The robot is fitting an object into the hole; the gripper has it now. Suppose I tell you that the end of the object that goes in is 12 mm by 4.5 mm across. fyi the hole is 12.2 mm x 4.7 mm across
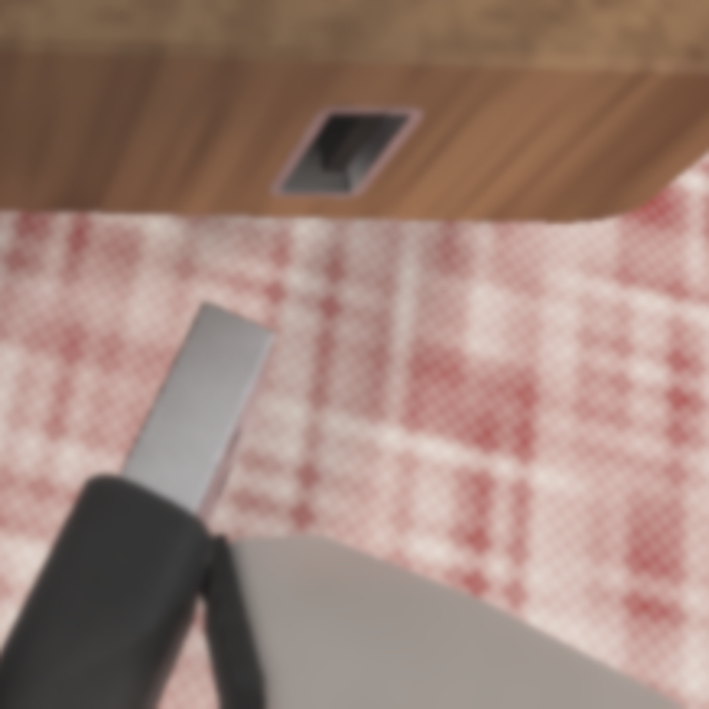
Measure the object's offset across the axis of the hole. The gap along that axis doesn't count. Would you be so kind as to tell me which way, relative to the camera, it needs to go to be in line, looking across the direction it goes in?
Toward the camera
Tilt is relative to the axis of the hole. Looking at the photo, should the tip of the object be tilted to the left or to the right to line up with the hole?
To the left.
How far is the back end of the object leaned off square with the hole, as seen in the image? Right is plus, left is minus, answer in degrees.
-26.0°
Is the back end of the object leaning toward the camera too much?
Yes
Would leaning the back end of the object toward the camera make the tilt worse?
Yes
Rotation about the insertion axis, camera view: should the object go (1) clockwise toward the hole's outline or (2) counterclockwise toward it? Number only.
1
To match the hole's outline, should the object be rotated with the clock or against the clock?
with
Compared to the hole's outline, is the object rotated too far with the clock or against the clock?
against
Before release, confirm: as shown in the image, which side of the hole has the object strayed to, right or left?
Left
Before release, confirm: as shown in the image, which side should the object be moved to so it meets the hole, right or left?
Right
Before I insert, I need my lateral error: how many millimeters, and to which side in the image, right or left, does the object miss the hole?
7.7 mm, left
